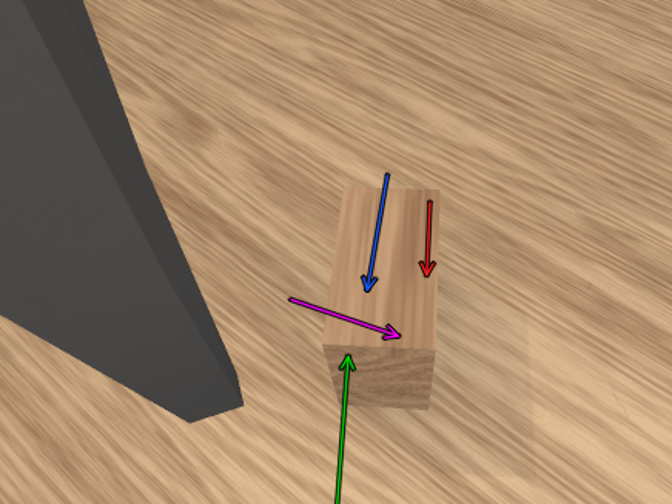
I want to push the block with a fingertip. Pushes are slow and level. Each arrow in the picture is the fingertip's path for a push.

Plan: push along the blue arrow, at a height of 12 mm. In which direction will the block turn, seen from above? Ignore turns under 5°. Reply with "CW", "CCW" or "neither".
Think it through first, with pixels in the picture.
The push goes from (387, 174) to (367, 290).
In the picture, it goes mostly down.
The center of mass is at (387, 302). Projected to the push's height, it's at (388, 320).
The push's line passes left of the center of mass.
Pushing down, left of the center of mass, turns it counterclockwise.
Answer: CCW
